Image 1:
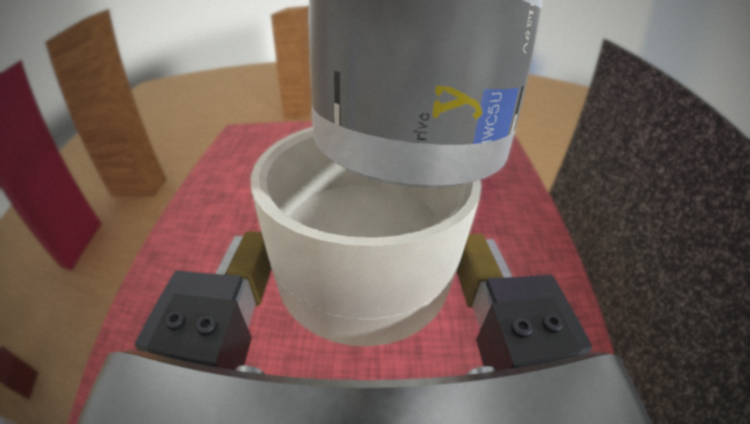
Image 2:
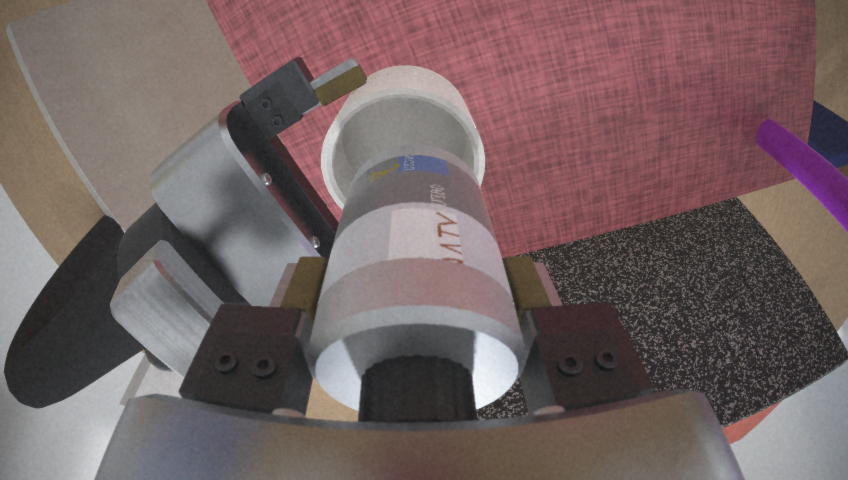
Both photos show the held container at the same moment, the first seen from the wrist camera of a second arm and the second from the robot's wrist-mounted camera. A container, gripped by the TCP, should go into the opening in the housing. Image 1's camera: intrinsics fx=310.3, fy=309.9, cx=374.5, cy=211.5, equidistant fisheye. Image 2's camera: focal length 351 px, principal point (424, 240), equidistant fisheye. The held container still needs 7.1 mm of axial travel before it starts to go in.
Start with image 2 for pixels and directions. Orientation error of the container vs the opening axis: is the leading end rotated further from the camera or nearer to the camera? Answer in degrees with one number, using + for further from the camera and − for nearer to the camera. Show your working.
If it were straight, the container would be seen about 33° from end-on
It's seen about 33° from end-on
Its tail end leans 33 - 33 = 0°
So: 0
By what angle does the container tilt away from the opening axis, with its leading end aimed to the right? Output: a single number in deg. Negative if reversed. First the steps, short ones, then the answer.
Leading end at (414, 203)
50 mm back along its center line: (416, 326)
If it were straight, that would be at (416, 326)
The difference has a component of 0.0 px to the right
At about 4.48 px/mm, that's 0.0 / 4.48 = 0.0 mm
Its tail end leans asin(0.0 / 50) = 0° that way
So: 0
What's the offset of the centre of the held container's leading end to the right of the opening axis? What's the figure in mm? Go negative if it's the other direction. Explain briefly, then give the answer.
Leading end at (414, 203), opening at (402, 168)
Gap along the axis ≈ 7.1 mm
Pushed straight in, it lands at (414, 192)
Its miss has a component of 12.8 px to the right
Scale that way ≈ 2.94 px/mm
Offset = 12.8 / 2.94 = 4.4 mm
So: +4.4
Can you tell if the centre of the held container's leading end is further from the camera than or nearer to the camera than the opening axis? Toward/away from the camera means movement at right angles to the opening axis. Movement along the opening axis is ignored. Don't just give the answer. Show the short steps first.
Image 2: leading end at (414, 203), opening at (402, 168)
Image 1: leading end at (411, 138), opening at (366, 163)
Let g be the gap along the axis, d the offset away from image 2's camera, and s the offset to the right in image 2
s ≈ 4.4 mm
In image 2 it looks 11.2 mm out along the axis: 0.46 g + 0.89 d - 0.04 s = 11.2
In image 1 it looks 6.1 mm out along the axis: 0.87 g - 0.22 d + 0.45 s = 6.1
Solving: g = 7.0 mm, d = 9.1 mm
So: Further
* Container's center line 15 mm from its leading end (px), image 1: (417, 76)
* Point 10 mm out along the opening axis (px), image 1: (367, 125)
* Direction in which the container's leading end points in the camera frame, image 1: [-0.04, 0.78, 0.63]
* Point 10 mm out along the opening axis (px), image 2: (401, 183)
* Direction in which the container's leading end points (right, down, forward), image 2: [-0.03, -0.63, 0.78]
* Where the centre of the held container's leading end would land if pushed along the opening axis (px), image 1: (408, 165)
